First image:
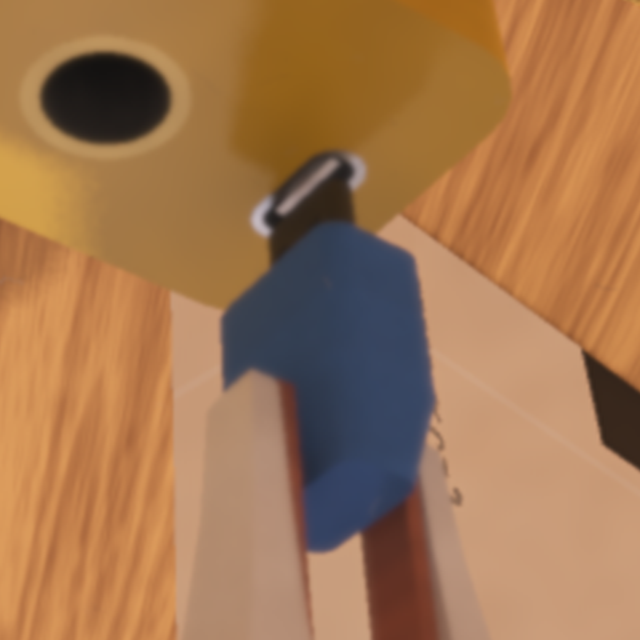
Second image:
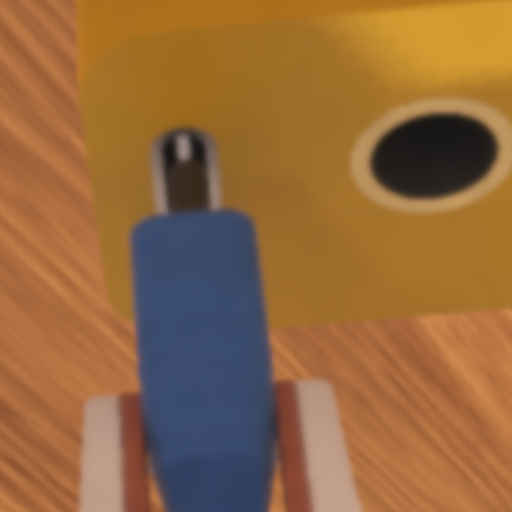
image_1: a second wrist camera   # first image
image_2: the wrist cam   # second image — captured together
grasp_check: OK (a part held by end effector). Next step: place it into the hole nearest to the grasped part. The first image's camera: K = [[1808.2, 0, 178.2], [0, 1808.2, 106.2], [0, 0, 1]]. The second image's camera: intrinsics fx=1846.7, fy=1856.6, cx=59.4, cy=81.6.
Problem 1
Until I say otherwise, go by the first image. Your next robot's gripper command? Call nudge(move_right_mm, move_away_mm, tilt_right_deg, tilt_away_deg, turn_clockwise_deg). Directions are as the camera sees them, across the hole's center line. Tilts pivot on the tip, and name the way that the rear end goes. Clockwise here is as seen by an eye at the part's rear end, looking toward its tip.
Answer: nudge(0.0, 0.1, 0, 0, 0)
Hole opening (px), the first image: [308, 195]
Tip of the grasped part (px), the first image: [309, 211]
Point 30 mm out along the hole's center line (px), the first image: [341, 560]
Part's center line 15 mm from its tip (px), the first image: [324, 381]
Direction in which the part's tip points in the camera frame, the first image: [-0.02, -0.70, 0.71]
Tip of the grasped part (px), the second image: [189, 196]
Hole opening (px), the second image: [186, 178]
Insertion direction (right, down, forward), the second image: [-0.02, -0.70, 0.71]
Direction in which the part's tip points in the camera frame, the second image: [-0.02, -0.70, 0.71]
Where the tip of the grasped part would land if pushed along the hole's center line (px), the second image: [187, 178]
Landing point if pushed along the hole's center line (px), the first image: [307, 194]

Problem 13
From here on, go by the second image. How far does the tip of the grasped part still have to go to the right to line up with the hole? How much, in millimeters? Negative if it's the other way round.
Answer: 0
